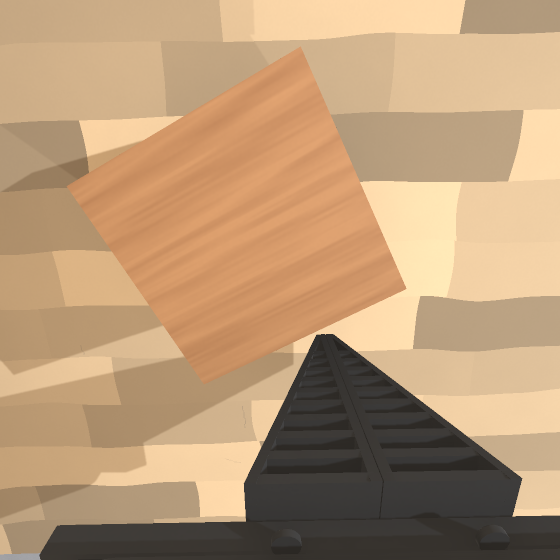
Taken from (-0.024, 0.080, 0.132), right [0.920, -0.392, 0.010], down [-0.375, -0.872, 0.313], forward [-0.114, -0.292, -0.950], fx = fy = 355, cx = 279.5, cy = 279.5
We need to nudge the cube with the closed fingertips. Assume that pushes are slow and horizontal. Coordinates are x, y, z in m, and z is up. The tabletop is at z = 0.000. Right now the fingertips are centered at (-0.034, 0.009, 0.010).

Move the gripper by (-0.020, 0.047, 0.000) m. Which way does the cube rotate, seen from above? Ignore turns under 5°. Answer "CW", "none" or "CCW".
CW

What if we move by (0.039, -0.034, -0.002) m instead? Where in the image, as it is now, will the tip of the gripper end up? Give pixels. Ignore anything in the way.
(442, 380)
